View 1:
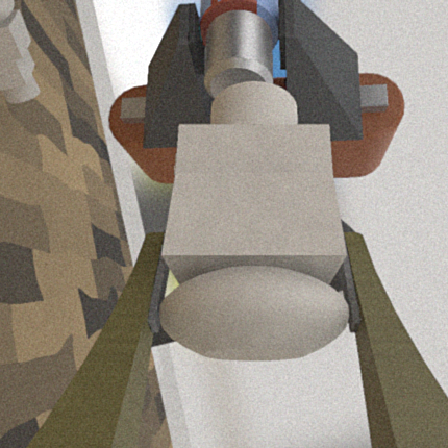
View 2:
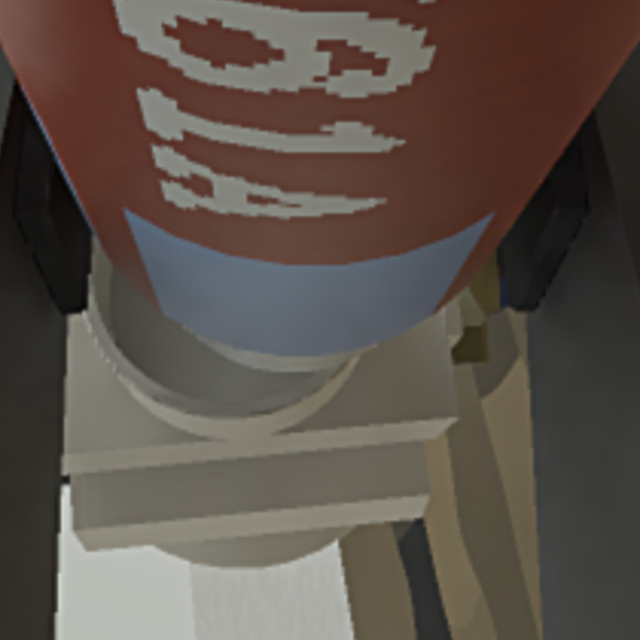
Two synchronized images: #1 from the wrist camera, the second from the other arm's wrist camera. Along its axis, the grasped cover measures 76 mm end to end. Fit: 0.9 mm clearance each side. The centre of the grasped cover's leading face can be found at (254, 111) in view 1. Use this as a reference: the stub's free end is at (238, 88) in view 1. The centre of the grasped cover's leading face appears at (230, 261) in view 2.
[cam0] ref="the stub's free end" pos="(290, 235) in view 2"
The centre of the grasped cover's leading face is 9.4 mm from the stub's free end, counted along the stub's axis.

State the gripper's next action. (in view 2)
Shift the grasped cover 5.1 mm right. Then slide it straight on.
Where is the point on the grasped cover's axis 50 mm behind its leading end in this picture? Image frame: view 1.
(254, 259)
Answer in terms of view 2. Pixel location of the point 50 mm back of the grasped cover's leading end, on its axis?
(241, 360)
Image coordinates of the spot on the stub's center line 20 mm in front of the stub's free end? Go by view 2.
(286, 291)
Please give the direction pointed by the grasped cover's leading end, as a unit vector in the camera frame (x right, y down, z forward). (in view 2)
[0.03, -0.35, -0.93]
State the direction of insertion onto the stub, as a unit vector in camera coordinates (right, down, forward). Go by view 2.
[0.03, -0.35, -0.93]
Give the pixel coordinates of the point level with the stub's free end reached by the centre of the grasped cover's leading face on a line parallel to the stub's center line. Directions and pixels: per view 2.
(227, 232)
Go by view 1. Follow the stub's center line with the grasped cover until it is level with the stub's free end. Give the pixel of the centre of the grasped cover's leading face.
(254, 87)
